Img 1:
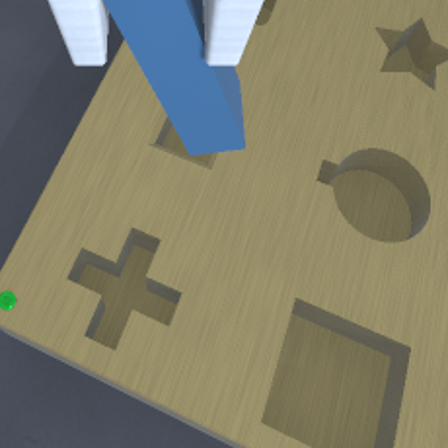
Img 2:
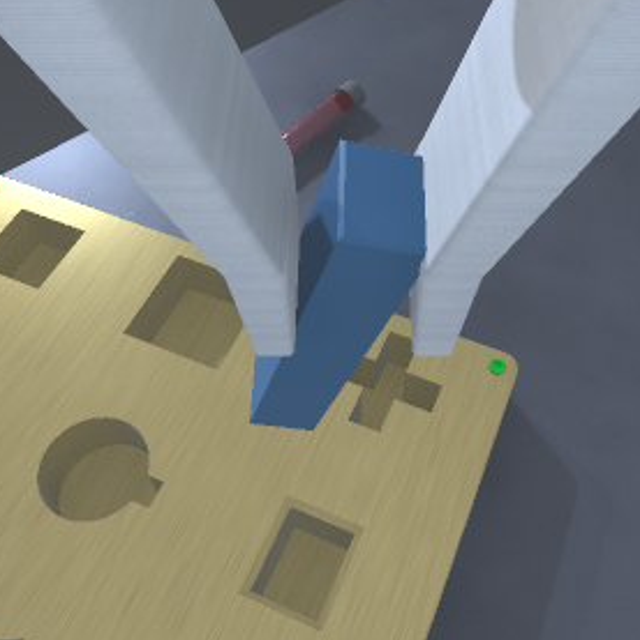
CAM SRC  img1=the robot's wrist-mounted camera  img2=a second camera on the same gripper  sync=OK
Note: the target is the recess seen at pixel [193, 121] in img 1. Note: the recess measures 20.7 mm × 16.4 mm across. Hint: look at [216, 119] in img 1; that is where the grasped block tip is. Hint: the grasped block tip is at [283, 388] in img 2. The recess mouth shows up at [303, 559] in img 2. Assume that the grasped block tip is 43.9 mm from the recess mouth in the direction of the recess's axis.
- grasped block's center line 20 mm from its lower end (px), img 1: [195, 72]
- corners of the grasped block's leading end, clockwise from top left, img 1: [191, 93], [238, 86], [243, 147], [193, 153]
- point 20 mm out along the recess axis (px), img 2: [298, 531]
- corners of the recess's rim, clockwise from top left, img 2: [290, 504], [354, 531], [317, 620], [249, 589]
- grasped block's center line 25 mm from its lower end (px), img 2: [314, 329]
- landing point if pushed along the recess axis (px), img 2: [296, 473]
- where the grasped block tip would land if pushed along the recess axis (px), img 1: [204, 187]
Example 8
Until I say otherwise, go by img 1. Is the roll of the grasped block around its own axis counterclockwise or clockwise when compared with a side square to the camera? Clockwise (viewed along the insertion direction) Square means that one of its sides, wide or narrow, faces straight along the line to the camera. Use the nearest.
clockwise
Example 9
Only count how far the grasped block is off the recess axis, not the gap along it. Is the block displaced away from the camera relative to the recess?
No
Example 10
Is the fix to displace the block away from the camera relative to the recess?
Yes
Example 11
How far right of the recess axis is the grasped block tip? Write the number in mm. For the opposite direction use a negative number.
+5.6
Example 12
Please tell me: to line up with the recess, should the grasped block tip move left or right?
left
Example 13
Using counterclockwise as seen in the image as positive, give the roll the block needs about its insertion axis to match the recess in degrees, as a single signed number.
-23
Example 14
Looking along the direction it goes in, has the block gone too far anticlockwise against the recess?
Yes
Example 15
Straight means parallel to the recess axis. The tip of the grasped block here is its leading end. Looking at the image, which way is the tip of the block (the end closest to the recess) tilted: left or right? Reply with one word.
right
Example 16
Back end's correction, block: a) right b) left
a
